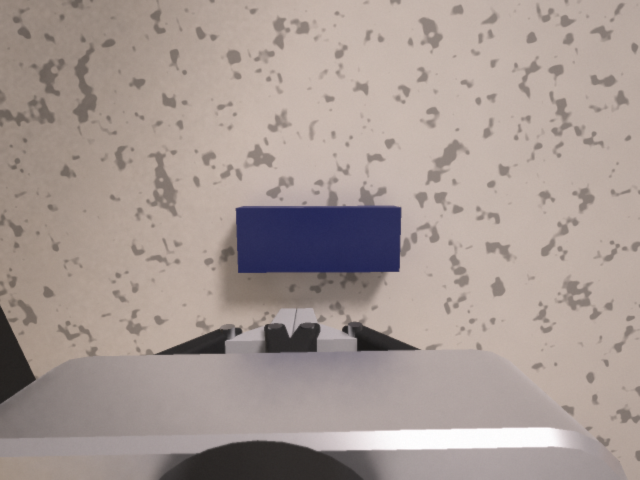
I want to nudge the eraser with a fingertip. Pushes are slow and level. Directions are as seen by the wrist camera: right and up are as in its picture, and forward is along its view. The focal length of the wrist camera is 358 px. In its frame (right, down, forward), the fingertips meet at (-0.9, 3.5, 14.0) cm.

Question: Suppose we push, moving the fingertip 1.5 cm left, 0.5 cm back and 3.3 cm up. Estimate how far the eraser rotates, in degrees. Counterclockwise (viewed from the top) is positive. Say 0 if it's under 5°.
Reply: -28

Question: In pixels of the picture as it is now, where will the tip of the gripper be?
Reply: (255, 245)

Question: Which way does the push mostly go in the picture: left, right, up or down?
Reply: up
